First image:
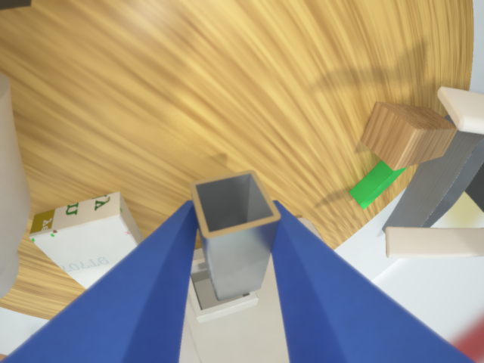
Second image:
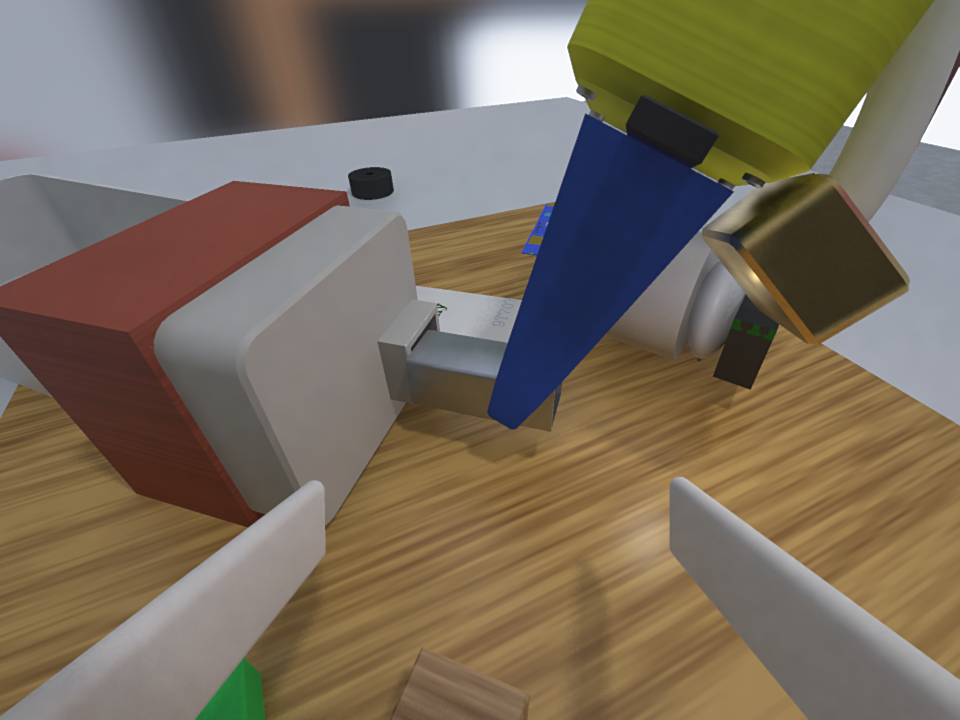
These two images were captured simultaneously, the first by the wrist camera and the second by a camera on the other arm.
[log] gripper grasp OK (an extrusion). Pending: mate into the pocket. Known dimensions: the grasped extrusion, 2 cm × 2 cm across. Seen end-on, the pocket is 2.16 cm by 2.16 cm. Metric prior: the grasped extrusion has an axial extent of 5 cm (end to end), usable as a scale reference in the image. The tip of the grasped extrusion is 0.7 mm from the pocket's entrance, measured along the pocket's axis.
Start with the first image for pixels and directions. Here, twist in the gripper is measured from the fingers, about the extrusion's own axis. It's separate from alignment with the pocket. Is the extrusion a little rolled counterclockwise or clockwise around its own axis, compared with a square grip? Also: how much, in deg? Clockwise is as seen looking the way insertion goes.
Counterclockwise, 17.4°
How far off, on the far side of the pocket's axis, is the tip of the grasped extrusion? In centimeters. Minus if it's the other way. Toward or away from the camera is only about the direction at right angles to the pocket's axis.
0.2
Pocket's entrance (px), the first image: (217, 280)
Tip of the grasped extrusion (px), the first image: (232, 275)
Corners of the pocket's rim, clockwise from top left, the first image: (187, 266), (232, 253), (250, 294), (200, 310)
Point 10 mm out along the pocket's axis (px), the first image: (216, 271)
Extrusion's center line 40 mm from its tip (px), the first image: (232, 221)
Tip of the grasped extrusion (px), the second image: (420, 366)
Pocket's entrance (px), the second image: (426, 353)
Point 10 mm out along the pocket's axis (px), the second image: (452, 357)
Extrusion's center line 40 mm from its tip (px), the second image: (529, 386)
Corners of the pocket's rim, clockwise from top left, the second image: (435, 313), (440, 358), (418, 394), (410, 347)
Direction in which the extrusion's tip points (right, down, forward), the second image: [-0.96, -0.16, 0.23]
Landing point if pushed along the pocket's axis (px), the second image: (419, 365)
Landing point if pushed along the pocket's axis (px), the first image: (232, 275)
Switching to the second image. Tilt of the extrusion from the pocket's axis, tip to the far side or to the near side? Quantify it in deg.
0.0°
